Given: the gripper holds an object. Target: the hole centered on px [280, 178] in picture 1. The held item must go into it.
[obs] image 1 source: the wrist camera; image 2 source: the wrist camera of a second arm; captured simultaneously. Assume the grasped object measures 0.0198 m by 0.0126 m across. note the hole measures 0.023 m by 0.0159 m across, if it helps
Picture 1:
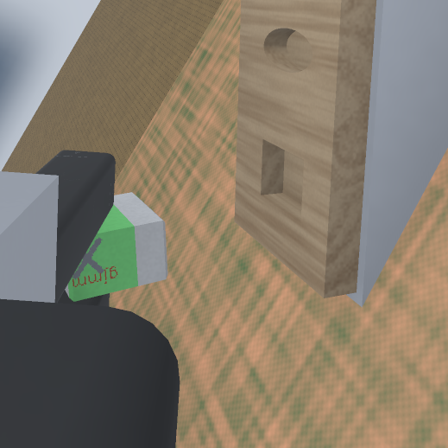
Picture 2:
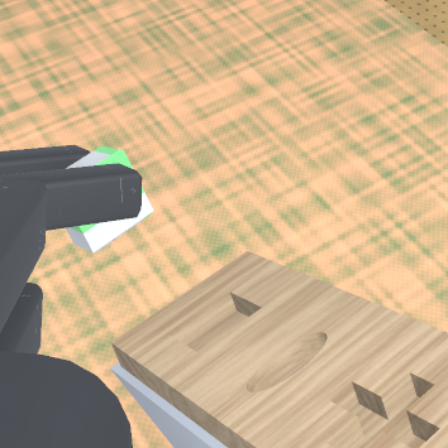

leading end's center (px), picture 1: [151, 232]
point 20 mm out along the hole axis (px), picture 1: [208, 185]
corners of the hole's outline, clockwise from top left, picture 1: [262, 139], [304, 159], [300, 223], [260, 195]
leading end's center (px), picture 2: [114, 229]
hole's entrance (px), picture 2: [214, 320]
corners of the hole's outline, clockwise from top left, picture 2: [168, 334], [229, 291], [261, 307], [198, 353]
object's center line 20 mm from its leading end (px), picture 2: [81, 165]
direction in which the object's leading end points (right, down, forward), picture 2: [0.40, 0.87, 0.28]
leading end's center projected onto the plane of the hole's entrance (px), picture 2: [162, 347]
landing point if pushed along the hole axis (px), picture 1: [310, 213]

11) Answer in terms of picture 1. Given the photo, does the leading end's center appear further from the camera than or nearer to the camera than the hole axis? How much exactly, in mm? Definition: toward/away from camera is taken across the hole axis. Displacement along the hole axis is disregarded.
nearer, 13.8 mm

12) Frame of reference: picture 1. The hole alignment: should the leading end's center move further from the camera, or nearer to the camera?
further

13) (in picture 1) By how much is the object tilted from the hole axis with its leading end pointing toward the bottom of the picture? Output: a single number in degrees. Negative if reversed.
-5

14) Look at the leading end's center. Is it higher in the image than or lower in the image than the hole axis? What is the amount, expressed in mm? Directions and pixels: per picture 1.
lower, 9.3 mm

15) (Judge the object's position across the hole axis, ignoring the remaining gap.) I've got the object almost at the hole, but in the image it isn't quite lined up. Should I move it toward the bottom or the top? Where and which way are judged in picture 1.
top

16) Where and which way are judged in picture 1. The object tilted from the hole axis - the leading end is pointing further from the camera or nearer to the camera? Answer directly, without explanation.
further

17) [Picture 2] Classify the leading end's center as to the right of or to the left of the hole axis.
left

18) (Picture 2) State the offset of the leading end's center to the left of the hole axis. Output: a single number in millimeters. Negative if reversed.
+16.4

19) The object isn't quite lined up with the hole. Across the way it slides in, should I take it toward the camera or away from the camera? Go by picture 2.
away

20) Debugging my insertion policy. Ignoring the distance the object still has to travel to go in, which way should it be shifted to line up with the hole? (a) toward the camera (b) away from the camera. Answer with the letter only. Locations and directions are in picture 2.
b

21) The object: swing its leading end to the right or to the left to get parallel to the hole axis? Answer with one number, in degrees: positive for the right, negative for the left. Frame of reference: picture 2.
-5

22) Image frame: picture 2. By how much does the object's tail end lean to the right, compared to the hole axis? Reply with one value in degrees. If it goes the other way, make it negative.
-5
